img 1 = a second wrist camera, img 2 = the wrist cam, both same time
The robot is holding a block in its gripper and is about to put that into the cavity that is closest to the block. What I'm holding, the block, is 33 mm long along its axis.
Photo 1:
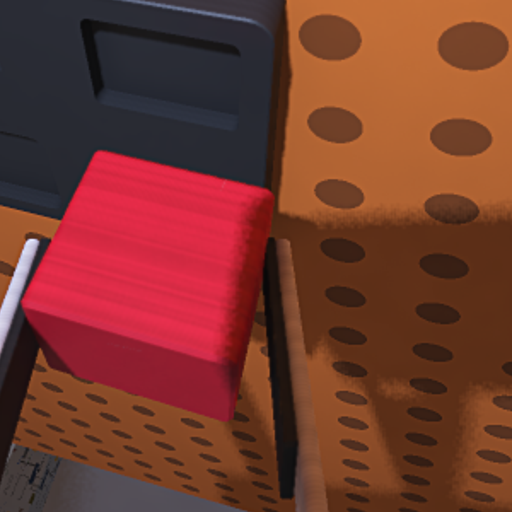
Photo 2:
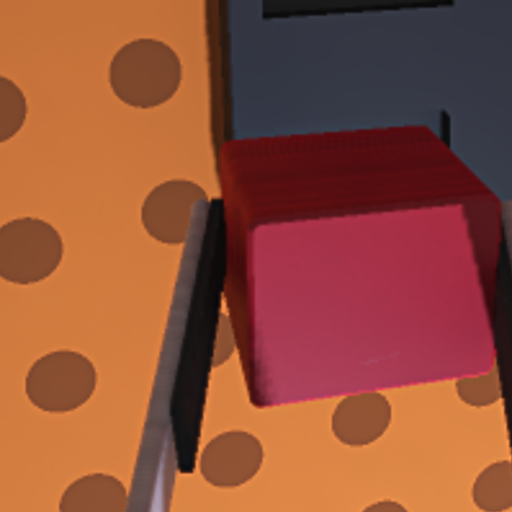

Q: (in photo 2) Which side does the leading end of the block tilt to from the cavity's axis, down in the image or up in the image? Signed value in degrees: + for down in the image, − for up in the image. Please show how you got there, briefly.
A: Leading end at [327, 209]
30 mm back along its center line: [373, 293]
If it were straight, that would be at [373, 293]
The difference has a component of 0.0 px down in the image
At about 6.19 px/mm, that's 0.0 / 6.19 = 0.0 mm
Its back end leans asin(0.0 / 30) = 0° that way
=> 0
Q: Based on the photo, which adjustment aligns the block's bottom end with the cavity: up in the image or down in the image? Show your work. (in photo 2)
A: Leading end at [327, 209], cavity at [362, 186]
Gap along the axis ≈ 27.3 mm
Pushed straight in, it lands at [296, 154]
Its miss has a component of 37.9 px up in the image
Scale that way ≈ 4.52 px/mm
Offset = 37.9 / 4.52 = 8.4 mm
=> Down
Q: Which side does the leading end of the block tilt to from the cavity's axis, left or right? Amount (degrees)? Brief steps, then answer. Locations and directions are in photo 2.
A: Leading end at [327, 209]
30 mm back along its center line: [373, 293]
If it were straight, that would be at [373, 293]
The difference has a component of 0.0 px right
At about 6.54 px/mm, that's 0.0 / 6.54 = 0.0 mm
Its back end leans asin(0.0 / 30) = 0° that way
=> 0°
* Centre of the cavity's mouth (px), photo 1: [161, 77]
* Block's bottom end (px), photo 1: [184, 206]
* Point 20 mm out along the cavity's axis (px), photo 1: [132, 142]
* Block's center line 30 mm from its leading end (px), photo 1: [135, 351]
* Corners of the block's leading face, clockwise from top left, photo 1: [99, 149], [271, 189], [263, 259], [112, 220]
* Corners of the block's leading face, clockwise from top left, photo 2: [223, 143], [425, 127], [421, 270], [226, 293]
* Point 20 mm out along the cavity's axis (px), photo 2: [390, 227]
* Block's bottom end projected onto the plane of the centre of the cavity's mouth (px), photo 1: [217, 110]
